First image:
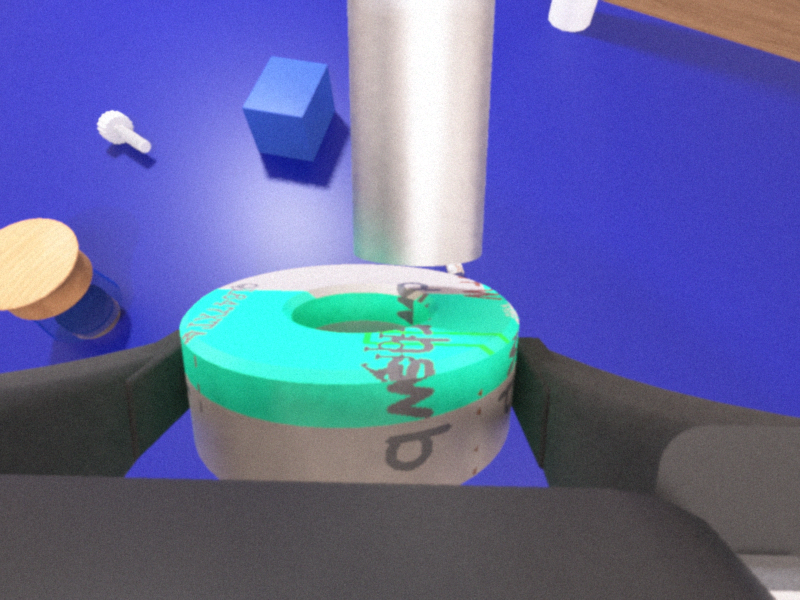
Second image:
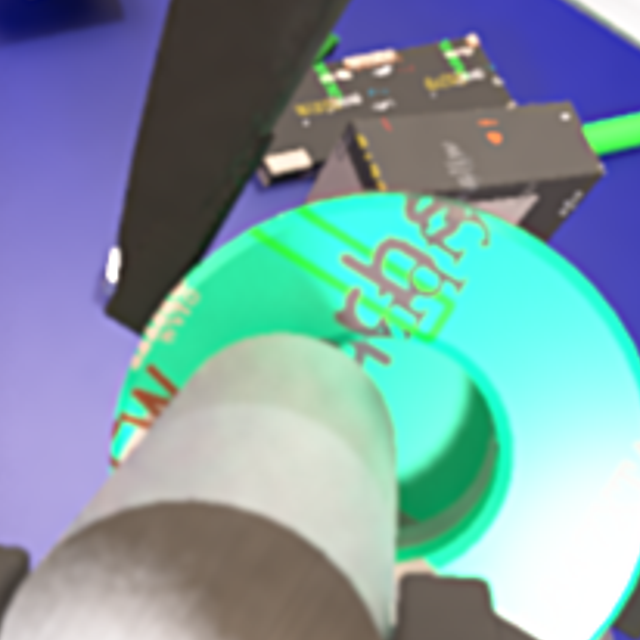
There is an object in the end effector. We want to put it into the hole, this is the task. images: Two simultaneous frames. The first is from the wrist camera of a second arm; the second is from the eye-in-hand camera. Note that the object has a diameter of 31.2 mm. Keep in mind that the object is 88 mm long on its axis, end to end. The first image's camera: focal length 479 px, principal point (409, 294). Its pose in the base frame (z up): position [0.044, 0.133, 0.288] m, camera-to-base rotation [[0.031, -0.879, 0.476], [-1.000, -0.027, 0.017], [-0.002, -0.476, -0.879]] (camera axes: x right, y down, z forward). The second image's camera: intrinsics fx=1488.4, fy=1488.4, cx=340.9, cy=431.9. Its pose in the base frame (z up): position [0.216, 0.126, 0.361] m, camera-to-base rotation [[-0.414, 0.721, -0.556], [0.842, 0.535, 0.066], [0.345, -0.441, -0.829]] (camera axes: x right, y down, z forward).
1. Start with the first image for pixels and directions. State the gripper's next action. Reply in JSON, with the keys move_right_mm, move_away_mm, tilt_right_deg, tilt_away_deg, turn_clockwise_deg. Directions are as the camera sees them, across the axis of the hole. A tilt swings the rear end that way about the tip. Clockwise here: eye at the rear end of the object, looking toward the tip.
{"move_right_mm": -13.6, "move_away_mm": -3.5, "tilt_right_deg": 1, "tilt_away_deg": -1, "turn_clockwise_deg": 0}
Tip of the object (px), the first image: (417, 251)
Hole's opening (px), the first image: (361, 304)
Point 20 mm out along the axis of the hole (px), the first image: (360, 223)
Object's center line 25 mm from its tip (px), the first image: (418, 144)
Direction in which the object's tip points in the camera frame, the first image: [-0.01, 0.96, 0.28]
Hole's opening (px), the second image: (383, 455)
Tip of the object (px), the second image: (282, 448)
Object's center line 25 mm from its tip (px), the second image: (265, 493)
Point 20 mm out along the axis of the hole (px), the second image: (381, 486)
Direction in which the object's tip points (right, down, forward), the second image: [0.04, -0.21, 0.98]
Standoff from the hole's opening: 12.6 mm
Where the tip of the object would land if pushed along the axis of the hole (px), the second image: (289, 430)
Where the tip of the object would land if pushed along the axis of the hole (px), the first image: (416, 300)
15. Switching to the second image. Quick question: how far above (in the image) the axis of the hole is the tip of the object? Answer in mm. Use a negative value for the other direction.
+3.6
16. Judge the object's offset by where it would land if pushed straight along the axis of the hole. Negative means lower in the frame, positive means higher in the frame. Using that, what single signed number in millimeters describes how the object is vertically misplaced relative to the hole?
+3.6 mm
